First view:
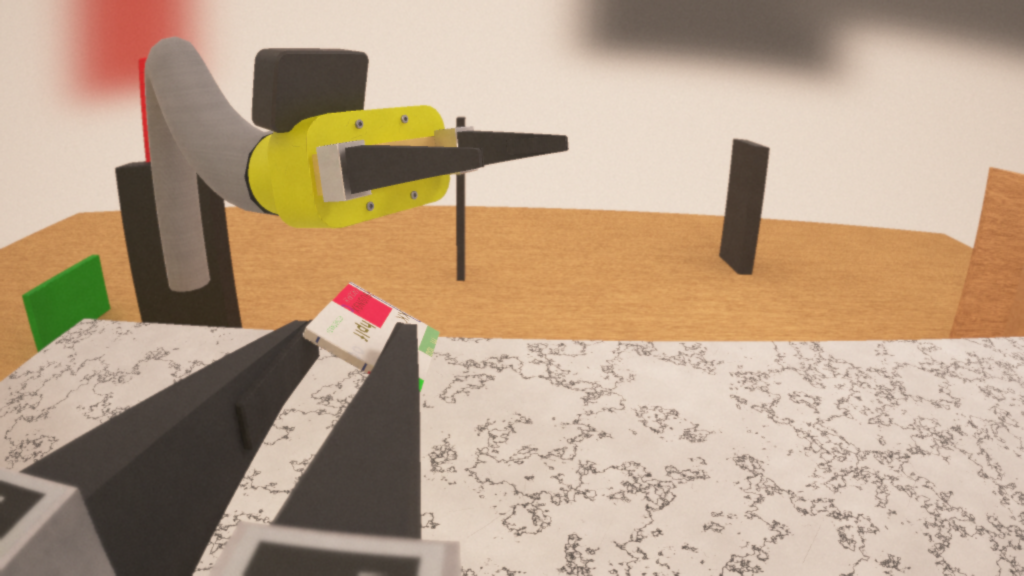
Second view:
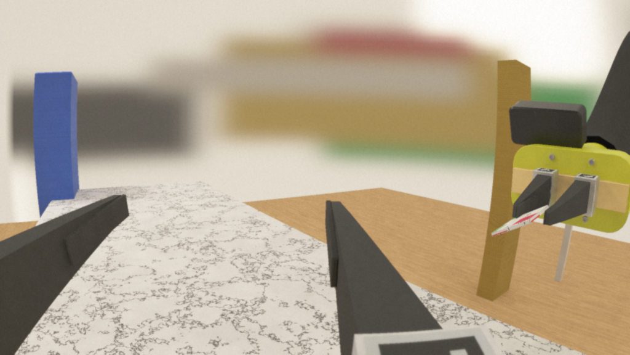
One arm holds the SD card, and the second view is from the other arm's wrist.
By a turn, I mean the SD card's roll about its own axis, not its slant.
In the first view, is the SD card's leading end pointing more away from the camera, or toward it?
Away
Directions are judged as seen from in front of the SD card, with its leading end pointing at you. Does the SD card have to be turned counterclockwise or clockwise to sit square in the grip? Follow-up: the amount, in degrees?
30° clockwise
